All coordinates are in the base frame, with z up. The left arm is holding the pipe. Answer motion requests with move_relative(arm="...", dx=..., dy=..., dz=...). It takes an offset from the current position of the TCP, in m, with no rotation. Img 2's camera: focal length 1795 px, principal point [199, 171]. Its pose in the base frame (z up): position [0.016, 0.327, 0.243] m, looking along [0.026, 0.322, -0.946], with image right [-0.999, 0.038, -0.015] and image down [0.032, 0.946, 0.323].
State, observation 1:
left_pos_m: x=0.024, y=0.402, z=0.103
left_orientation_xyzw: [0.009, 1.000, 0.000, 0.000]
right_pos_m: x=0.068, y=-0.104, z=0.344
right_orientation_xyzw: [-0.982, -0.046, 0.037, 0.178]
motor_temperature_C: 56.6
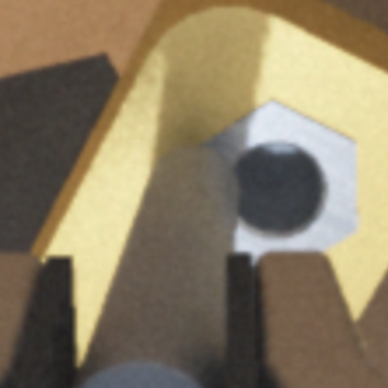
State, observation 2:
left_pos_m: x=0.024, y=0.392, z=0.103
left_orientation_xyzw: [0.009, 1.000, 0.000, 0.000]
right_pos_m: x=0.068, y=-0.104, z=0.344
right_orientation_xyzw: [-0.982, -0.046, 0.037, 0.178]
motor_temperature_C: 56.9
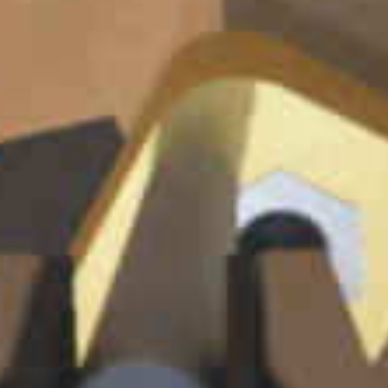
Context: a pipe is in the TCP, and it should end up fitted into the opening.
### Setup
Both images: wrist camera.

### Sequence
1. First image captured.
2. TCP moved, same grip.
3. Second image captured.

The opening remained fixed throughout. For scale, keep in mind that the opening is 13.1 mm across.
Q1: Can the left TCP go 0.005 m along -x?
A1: move_relative(arm="left", dx=-0.005, dy=0.000, dz=0.000)
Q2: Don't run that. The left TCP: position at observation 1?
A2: x=0.024, y=0.402, z=0.103
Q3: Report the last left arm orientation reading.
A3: [0.009, 1.000, 0.000, 0.000]
